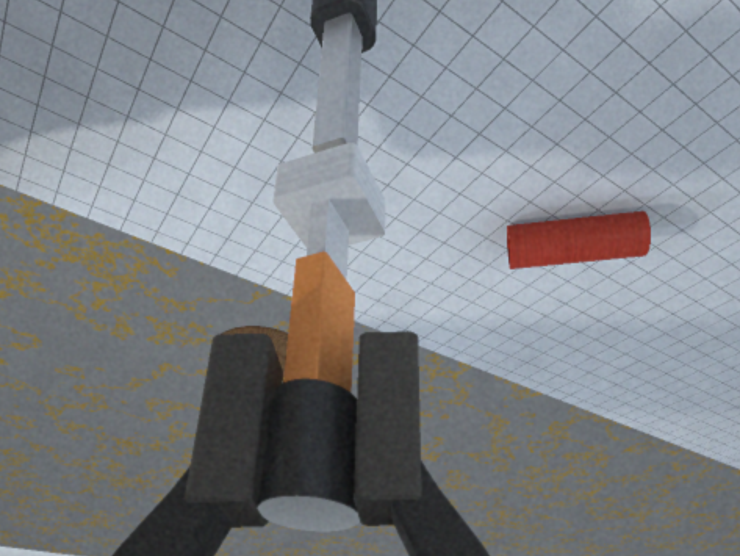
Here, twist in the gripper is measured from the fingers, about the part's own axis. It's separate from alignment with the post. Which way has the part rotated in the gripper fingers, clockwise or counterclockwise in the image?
Counterclockwise
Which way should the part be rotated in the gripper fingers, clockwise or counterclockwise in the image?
Clockwise
